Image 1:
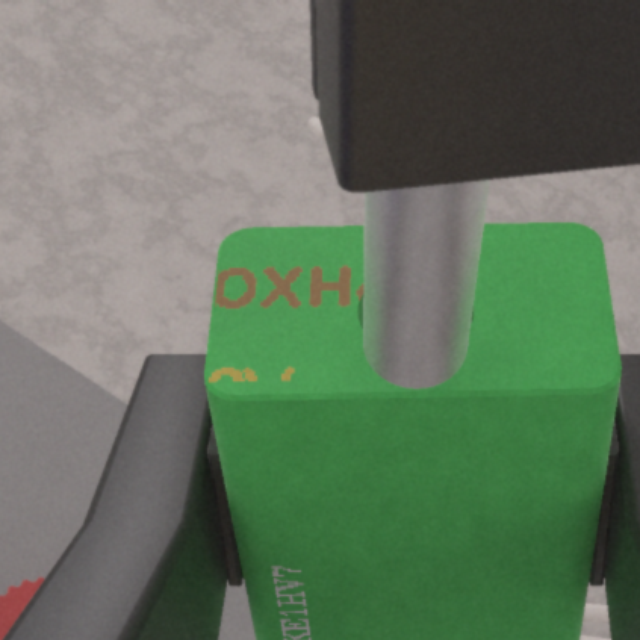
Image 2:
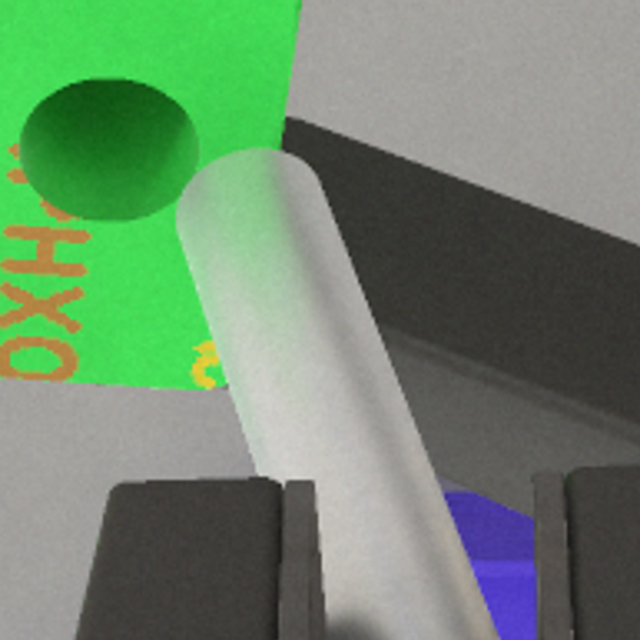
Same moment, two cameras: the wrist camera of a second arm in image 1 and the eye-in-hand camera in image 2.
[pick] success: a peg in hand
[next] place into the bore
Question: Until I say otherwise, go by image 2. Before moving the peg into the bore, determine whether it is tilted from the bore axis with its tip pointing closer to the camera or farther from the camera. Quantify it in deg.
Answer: Farther, 1°
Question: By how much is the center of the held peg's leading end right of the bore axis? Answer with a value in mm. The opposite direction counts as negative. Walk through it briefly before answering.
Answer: Tip at (246, 201), bore at (109, 151)
Gap along the axis ≈ 3.5 mm
Pushed straight in, it lands at (243, 164)
Its miss has a component of 133.4 px right
Scale that way ≈ 17.08 px/mm
Offset = 133.4 / 17.08 = 7.8 mm
Answer: 7.8
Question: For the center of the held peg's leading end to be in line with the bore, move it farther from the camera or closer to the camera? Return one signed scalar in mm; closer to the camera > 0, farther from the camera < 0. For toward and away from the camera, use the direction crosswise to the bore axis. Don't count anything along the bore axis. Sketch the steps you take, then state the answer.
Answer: Image 2: tip at (246, 201), bore at (109, 151)
Image 1: tip at (415, 349), bore at (416, 310)
Let g be the gap along the axis, d the offset away from image 2's camera, and s the offset to the right in image 2
s ≈ 7.8 mm
In image 2 it looks 2.9 mm out along the axis: 0.61 g + 0.79 d - 0.03 s = 2.9
In image 1 it looks -3.3 mm out along the axis: 0.69 g - 0.1 d - 0.72 s = -3.3
Solving: g = 3.5 mm, d = 1.2 mm
Answer: 1.2
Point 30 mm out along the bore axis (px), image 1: (411, 28)
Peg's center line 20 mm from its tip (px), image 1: (425, 201)
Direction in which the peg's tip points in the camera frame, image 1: [-0.06, 0.51, 0.86]
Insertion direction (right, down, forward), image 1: [0.00, 0.65, 0.76]
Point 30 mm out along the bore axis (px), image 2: (116, 509)
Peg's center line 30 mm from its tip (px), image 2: (372, 546)
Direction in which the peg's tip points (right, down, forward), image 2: [-0.28, -0.67, 0.69]
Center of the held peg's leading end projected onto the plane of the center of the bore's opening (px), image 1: (415, 376)
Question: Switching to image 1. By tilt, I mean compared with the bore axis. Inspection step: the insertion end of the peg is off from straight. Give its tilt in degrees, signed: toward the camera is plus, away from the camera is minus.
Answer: -10°
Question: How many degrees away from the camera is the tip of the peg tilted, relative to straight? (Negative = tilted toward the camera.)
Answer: 10°
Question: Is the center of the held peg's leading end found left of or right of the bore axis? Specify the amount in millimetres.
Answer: Left, 0.1 mm
